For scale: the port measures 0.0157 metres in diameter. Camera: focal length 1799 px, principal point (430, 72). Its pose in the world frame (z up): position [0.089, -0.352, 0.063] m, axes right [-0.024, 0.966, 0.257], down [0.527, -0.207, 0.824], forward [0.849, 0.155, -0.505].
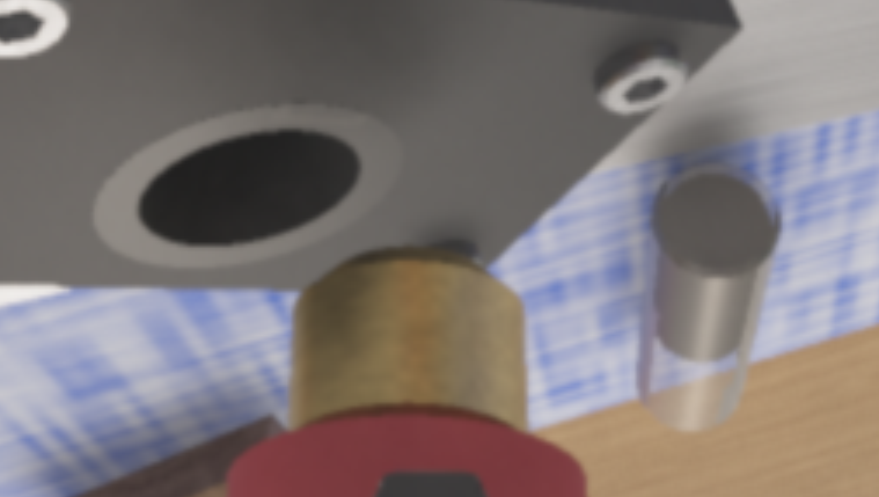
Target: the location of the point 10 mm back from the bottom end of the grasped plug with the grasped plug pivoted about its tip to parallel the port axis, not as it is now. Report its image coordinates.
(448, 422)
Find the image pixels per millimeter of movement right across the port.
14.6
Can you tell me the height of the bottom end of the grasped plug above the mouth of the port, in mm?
10.0
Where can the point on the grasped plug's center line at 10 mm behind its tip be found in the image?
(408, 425)
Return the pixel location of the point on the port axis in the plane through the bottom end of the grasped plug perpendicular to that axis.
(281, 319)
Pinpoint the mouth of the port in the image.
(250, 190)
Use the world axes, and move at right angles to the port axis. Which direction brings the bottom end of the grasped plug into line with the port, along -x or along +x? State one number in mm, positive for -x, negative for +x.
-0.9
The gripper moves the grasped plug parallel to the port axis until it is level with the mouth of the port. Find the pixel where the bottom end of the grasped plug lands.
(373, 156)
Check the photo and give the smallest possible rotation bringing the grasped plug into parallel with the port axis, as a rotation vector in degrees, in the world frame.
[-15, 2, 0]
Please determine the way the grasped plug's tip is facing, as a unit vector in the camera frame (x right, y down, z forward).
[0.00, -0.83, 0.55]
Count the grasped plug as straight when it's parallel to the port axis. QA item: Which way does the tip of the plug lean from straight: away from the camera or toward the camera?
The tip leans 3° away from the camera.
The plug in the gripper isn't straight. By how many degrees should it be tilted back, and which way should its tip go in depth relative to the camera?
3°, tip toward the camera
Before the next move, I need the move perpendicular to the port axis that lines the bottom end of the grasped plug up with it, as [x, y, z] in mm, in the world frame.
[0.9, -8.7, 0.0]
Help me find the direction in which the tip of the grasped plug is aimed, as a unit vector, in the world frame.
[0.03, 0.26, -0.97]
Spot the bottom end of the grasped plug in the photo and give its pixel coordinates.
(409, 283)
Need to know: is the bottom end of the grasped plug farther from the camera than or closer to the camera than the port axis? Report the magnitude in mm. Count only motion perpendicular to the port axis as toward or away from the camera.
0.1 mm closer
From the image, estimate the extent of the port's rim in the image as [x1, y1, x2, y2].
[137, 128, 360, 246]
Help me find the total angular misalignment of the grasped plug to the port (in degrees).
15
